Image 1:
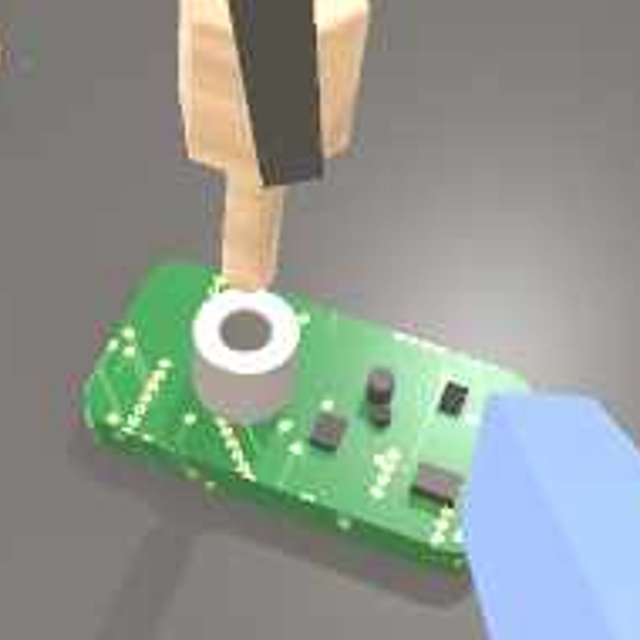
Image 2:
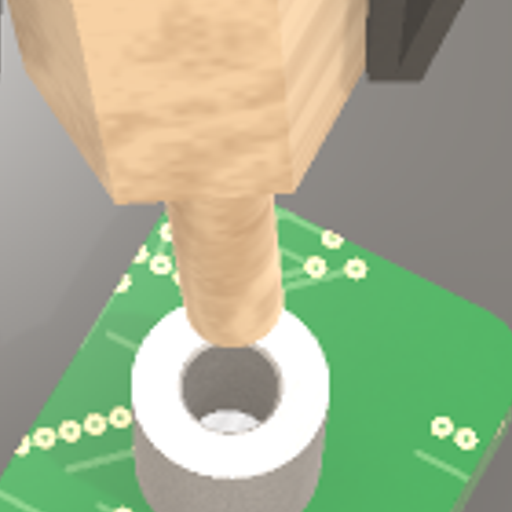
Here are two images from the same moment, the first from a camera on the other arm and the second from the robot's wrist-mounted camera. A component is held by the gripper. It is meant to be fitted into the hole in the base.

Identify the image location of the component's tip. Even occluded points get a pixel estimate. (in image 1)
[247, 274]

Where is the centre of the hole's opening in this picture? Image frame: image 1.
[245, 329]

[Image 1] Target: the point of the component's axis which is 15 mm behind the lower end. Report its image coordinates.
[253, 214]

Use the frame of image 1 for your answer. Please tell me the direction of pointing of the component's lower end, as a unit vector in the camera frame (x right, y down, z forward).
[0.01, 0.53, 0.85]

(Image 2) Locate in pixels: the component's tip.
[234, 305]

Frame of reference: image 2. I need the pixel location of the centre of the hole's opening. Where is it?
[230, 385]

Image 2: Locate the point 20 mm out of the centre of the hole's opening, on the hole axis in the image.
[234, 271]

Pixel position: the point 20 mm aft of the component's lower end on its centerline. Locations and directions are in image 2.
[216, 180]

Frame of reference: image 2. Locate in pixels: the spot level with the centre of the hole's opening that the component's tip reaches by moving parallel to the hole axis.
[231, 384]

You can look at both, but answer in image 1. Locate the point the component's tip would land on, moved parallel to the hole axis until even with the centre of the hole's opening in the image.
[245, 329]

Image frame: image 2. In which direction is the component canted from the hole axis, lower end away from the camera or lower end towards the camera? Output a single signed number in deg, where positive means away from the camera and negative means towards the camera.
1

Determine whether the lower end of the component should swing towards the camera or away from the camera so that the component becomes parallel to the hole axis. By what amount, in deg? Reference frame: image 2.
1° towards

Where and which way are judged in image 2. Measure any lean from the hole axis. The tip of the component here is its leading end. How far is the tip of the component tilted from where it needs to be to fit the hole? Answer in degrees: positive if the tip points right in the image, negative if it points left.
+4°
